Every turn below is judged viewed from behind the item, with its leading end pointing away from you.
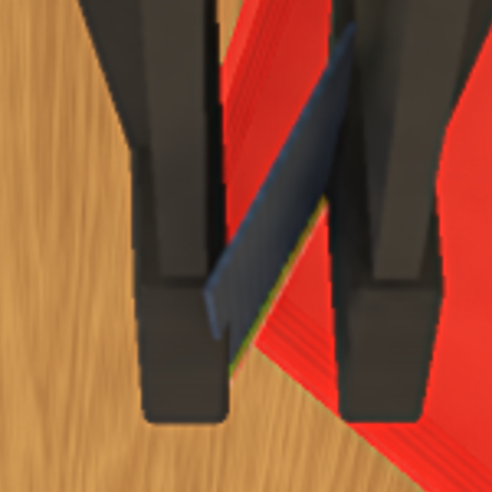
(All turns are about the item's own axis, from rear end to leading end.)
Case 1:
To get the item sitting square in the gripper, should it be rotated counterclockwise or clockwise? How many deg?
counterclockwise, 30 deg
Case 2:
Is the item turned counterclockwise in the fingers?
no
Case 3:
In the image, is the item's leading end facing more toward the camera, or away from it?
away
